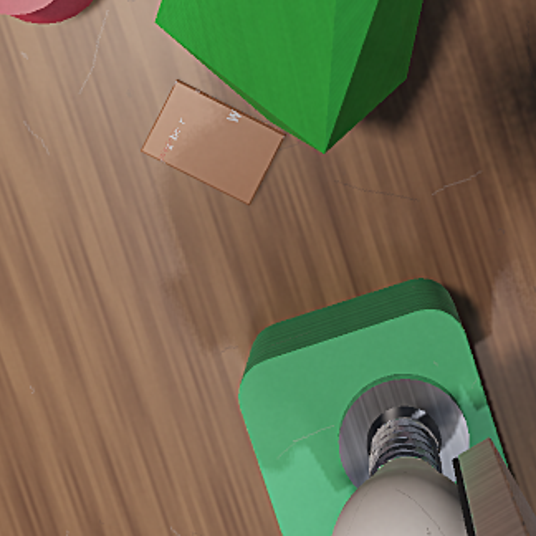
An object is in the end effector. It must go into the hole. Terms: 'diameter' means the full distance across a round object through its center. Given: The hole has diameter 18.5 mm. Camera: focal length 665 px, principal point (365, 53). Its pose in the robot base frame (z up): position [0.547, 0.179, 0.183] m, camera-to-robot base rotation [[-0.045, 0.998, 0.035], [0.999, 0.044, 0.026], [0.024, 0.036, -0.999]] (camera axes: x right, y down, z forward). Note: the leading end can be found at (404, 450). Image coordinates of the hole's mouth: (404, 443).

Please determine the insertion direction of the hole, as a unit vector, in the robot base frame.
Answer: [0.00, 0.00, -1.00]

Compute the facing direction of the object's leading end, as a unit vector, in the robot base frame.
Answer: [0.04, 0.05, -1.00]

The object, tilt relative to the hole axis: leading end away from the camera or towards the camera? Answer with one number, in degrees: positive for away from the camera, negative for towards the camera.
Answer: 3.0

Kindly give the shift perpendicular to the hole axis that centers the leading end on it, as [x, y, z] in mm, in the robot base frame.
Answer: [-0.3, 0.1, 0.0]

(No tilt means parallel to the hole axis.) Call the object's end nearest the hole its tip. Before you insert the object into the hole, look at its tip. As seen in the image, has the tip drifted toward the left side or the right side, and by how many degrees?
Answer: The right side, 2.2 degrees

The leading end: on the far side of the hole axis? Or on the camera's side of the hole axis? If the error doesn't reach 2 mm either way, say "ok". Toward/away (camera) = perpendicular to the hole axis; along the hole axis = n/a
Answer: ok

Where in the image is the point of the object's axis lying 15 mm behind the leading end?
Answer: (406, 490)

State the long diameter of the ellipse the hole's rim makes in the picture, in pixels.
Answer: 75

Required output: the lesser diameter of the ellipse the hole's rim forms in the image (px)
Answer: 73

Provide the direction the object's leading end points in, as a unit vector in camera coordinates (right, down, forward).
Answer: [0.02, 0.01, 1.00]

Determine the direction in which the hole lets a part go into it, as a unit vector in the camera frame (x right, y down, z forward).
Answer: [-0.02, -0.04, 1.00]

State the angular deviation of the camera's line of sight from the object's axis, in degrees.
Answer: 30.3

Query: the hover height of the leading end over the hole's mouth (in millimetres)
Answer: 2.3

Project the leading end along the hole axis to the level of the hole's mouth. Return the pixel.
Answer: (403, 444)
